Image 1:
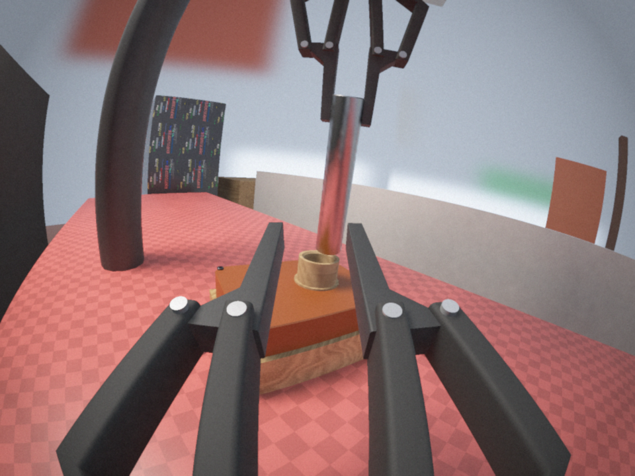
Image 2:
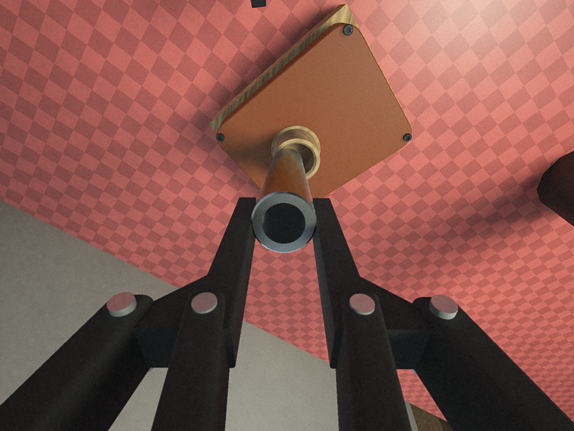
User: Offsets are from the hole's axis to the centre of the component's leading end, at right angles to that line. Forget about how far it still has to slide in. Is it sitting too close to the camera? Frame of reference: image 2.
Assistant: Yes
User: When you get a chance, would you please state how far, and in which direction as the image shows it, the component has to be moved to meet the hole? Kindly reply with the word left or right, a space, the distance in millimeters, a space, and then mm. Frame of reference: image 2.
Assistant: right 6 mm
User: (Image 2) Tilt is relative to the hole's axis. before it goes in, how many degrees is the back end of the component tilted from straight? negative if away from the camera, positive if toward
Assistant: +16°
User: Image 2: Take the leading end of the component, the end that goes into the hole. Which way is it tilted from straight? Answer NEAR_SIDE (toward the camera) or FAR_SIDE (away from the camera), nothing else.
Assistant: FAR_SIDE
